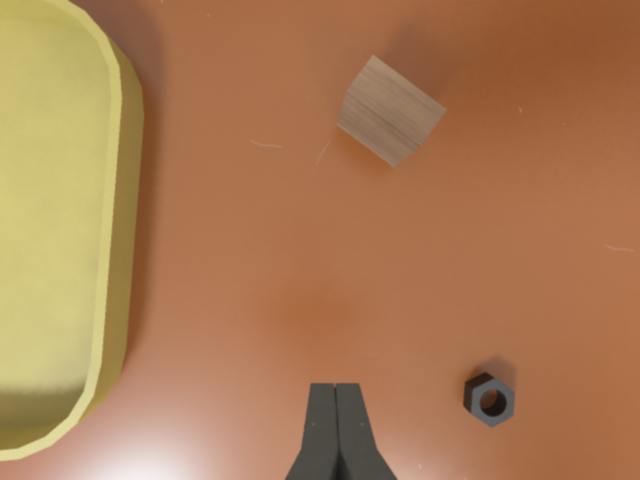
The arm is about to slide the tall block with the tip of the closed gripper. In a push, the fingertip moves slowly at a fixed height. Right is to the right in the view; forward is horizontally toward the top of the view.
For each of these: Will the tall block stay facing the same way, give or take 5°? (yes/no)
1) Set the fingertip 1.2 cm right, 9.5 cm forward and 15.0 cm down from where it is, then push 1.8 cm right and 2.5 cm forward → no
